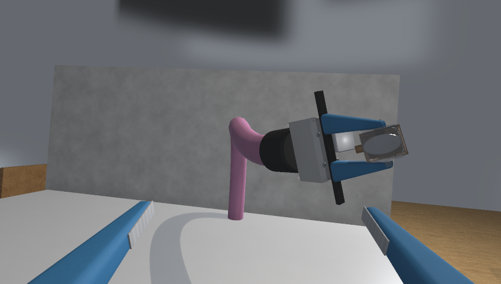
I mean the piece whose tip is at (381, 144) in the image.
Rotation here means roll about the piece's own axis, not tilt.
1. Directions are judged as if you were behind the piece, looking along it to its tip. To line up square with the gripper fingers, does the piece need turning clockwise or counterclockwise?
Counterclockwise
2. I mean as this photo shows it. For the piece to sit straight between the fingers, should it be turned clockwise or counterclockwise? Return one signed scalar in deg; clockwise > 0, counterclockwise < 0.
+6
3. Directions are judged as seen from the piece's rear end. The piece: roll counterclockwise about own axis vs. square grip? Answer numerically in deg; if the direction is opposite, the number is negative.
-6
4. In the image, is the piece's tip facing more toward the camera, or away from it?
Toward
